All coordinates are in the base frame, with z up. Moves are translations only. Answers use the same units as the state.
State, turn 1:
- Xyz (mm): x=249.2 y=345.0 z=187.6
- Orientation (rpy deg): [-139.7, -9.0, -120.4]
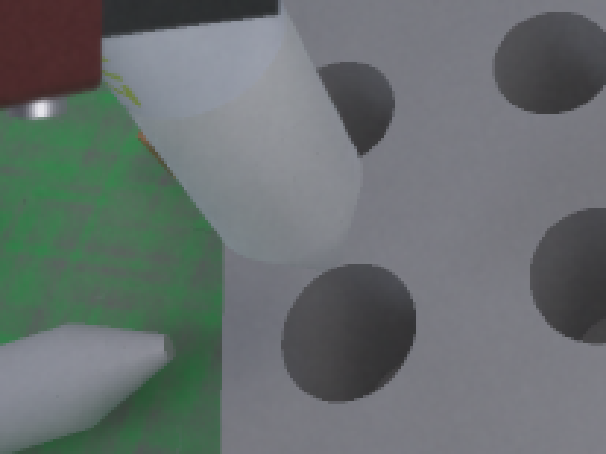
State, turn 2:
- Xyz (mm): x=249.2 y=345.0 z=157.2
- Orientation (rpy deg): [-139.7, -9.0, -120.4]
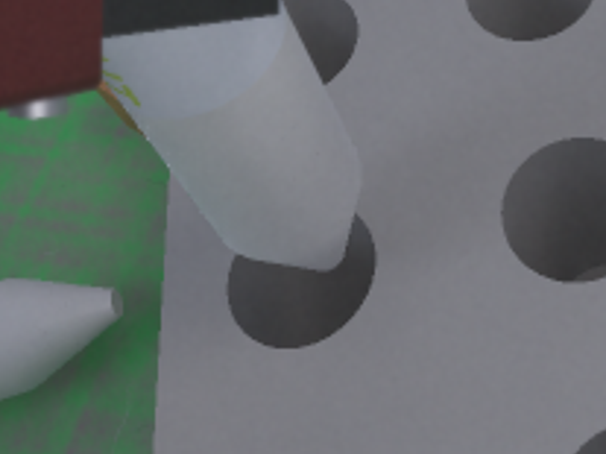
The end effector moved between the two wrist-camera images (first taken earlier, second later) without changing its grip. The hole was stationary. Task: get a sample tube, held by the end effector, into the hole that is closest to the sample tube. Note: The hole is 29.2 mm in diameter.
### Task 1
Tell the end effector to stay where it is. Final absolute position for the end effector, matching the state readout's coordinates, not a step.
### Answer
x=249.2 y=345.0 z=157.2
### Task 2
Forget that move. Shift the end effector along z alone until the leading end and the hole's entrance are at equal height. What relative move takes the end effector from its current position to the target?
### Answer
x=0.0 y=0.0 z=-0.3
